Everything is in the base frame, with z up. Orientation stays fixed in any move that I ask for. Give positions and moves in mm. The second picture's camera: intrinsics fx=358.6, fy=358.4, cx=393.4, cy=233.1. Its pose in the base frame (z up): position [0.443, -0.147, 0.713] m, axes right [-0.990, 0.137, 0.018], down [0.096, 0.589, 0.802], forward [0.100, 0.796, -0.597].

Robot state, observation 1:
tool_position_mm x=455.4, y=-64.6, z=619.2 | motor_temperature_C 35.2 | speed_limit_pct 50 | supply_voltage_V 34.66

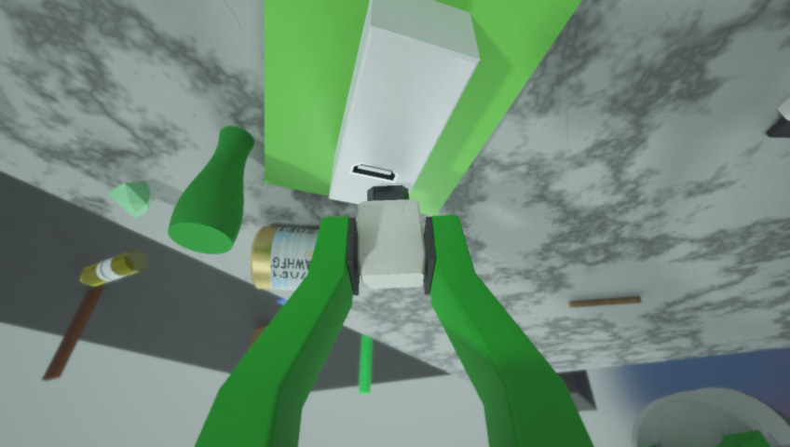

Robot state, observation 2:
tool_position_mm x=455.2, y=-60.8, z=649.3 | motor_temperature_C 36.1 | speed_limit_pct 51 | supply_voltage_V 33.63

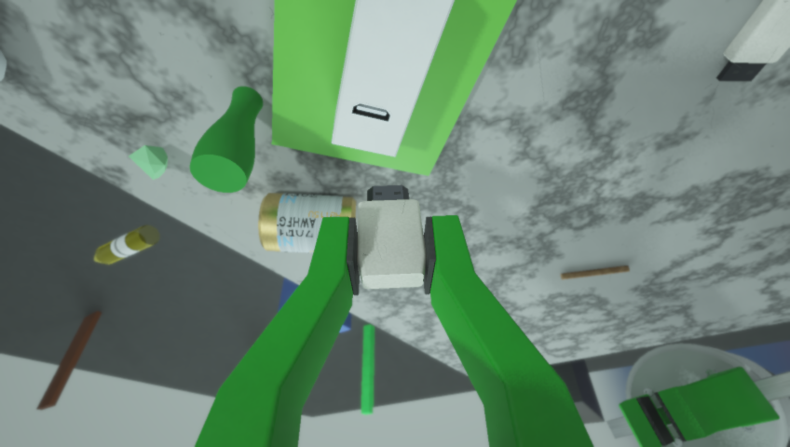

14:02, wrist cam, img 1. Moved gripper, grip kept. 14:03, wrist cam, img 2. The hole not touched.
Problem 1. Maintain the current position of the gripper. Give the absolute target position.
x=455.2, y=-60.8, z=649.3

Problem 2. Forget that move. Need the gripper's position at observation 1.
x=455.4, y=-64.6, z=619.2

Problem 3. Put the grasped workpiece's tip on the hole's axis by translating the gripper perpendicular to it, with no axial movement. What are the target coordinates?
x=459.8, y=-69.0, z=649.3

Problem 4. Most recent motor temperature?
36.1 C
